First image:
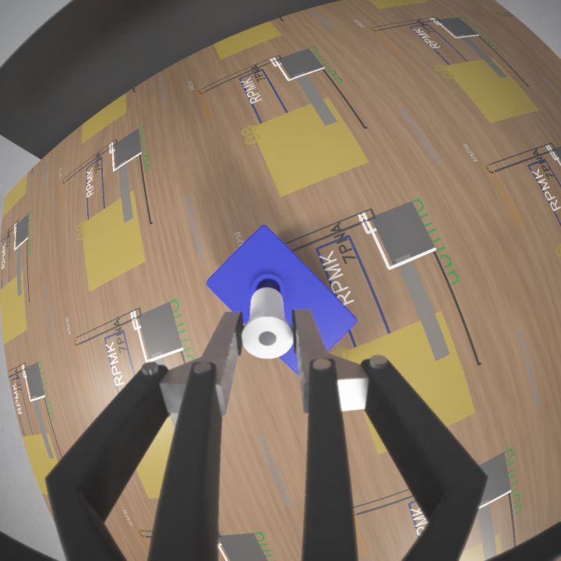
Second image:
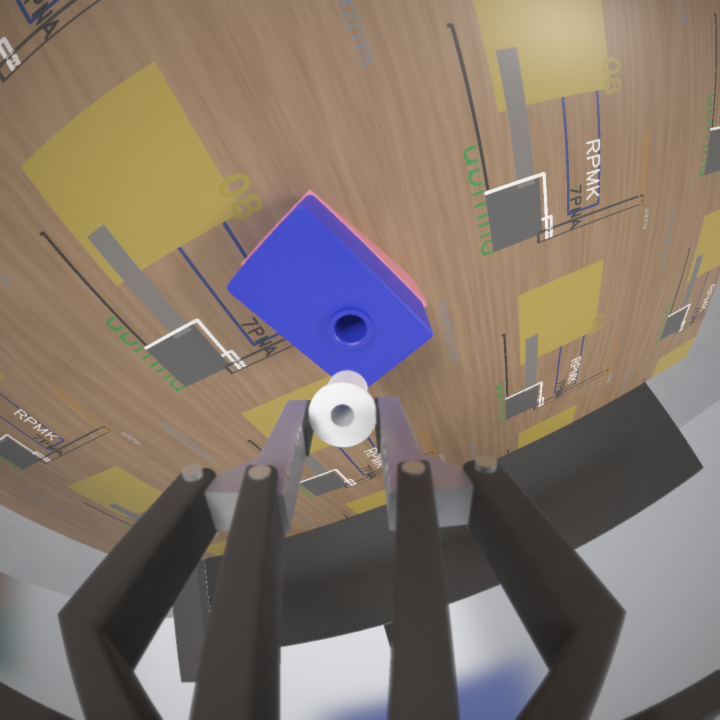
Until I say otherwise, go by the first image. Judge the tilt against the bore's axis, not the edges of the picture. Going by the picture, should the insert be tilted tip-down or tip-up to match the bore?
tip-down
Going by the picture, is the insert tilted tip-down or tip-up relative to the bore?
tip-up
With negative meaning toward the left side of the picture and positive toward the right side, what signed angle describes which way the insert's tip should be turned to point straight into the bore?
+2°
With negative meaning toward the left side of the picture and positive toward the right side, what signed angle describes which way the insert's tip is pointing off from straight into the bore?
-2°
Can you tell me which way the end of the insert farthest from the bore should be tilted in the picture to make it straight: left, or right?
Left
